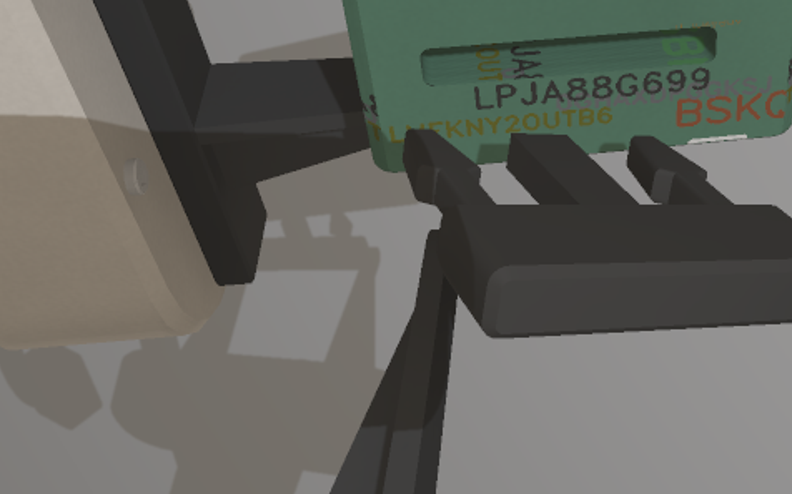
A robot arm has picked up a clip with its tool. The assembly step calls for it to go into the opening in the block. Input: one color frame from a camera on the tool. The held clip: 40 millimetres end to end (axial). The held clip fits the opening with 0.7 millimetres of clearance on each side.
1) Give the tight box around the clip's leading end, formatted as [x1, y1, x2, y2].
[401, 128, 656, 168]
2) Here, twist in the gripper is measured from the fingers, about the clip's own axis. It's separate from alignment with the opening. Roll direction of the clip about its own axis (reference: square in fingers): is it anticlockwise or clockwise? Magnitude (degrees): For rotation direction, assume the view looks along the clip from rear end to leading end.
clockwise, 10°
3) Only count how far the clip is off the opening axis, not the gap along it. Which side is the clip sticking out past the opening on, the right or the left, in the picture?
left
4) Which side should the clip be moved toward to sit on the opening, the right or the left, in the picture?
right
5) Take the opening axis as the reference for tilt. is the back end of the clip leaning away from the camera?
no
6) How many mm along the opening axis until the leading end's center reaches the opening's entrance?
13.0 mm
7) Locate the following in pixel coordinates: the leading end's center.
(535, 149)
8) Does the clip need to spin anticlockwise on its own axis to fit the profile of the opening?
yes
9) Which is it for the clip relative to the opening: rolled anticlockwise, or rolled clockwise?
clockwise
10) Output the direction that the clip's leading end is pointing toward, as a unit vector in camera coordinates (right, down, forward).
[-0.48, -0.41, 0.78]
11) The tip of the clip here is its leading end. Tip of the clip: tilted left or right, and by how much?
Left by 18°
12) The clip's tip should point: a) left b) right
b
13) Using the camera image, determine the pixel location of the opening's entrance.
(571, 56)
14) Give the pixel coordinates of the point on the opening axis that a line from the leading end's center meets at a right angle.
(584, 123)
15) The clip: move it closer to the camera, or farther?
Closer
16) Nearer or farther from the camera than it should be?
farther
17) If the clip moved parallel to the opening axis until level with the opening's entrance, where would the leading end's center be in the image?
(525, 81)
